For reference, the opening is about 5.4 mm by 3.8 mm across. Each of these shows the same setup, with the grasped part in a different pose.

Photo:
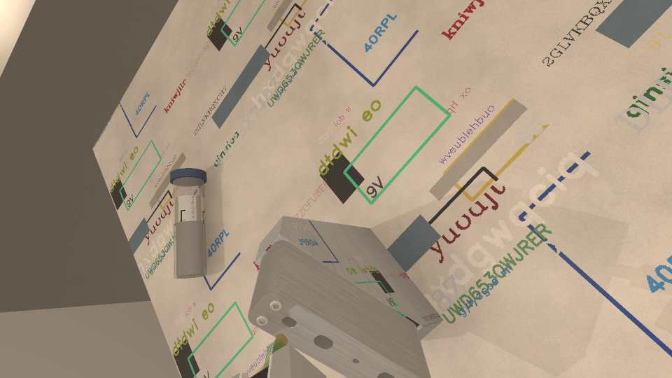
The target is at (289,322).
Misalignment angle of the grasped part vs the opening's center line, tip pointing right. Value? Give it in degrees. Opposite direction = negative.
2.9
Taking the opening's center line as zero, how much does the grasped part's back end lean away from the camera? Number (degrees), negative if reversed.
-5.6
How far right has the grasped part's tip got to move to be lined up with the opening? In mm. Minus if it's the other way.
1.8
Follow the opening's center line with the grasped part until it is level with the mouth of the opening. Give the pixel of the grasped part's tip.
(283,328)
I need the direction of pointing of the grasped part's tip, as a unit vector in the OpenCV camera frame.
[0.01, -0.30, 0.95]
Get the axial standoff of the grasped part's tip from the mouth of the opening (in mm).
4.7

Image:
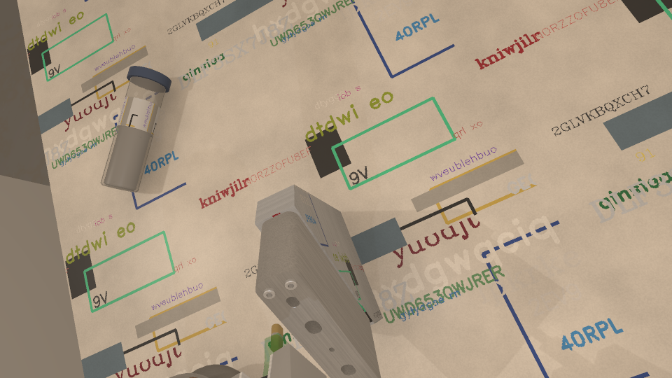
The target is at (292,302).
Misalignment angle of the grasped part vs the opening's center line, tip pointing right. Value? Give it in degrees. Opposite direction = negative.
0.1
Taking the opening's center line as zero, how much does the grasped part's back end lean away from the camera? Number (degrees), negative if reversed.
0.1
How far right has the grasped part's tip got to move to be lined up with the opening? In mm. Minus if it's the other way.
5.1
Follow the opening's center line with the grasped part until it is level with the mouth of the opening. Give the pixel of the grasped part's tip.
(277,313)
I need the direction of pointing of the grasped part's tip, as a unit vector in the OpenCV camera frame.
[-0.09, -0.53, 0.85]
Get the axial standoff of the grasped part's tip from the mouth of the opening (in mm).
6.0

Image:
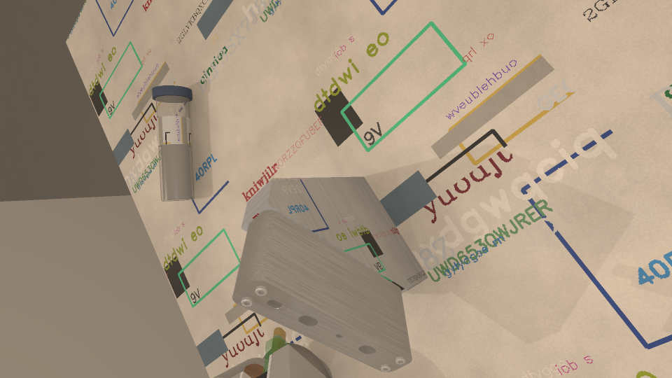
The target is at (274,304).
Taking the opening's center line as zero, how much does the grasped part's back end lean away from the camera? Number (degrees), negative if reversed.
-13.2
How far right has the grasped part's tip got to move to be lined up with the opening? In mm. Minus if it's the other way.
-3.0
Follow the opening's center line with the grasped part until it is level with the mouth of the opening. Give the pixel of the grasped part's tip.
(282,312)
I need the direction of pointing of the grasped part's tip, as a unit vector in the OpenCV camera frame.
[-0.04, -0.44, 0.90]
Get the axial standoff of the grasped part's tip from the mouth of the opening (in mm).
7.3

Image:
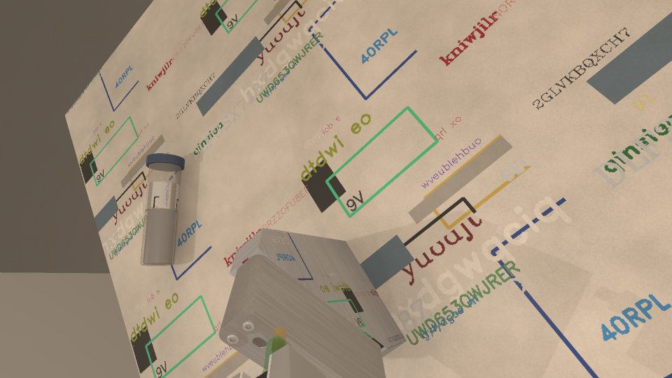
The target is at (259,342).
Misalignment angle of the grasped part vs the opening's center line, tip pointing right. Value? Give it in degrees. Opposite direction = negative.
0.2
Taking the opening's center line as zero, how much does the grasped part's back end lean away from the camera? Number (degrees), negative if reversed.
0.3
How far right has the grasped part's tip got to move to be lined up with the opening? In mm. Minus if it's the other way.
-6.6
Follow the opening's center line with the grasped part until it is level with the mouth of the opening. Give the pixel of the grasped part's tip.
(280,326)
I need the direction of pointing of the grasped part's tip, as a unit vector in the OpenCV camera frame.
[-0.03, -0.44, 0.90]
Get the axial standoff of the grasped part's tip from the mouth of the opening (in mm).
2.3

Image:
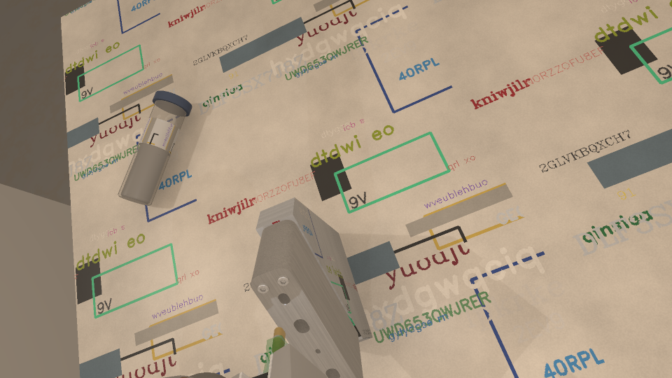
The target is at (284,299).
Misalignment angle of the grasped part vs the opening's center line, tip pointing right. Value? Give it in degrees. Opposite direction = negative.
0.0
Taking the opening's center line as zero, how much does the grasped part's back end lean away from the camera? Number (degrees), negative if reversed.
-0.1
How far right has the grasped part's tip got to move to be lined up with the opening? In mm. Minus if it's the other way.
0.2
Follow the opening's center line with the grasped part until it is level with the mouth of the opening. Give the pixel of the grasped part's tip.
(283,299)
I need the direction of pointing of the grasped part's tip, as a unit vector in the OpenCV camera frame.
[-0.04, -0.44, 0.90]
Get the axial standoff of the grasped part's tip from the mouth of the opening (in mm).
15.9

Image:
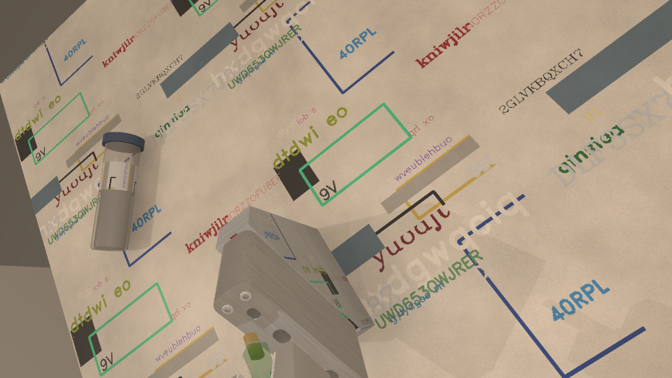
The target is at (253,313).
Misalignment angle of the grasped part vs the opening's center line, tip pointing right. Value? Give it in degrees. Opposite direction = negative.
-19.1
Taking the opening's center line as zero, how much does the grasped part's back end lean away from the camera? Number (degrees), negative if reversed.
6.1
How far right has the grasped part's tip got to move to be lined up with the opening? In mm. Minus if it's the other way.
1.0
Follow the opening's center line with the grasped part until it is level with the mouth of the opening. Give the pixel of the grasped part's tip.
(250,316)
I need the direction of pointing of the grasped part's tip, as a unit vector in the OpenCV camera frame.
[-0.45, -0.51, 0.74]
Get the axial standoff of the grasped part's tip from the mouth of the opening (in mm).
9.1

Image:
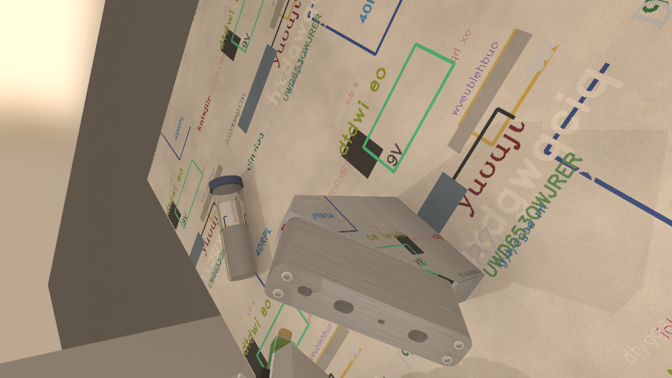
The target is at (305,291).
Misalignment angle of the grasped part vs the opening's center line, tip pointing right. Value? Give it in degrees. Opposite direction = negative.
0.1
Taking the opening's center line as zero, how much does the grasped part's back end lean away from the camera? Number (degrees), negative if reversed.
0.3
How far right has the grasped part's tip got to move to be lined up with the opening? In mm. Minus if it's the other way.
4.1
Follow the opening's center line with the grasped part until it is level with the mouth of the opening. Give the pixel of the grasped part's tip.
(289,311)
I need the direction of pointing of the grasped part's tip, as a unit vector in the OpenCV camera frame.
[0.04, -0.41, 0.91]
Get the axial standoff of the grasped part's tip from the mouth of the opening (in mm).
10.5
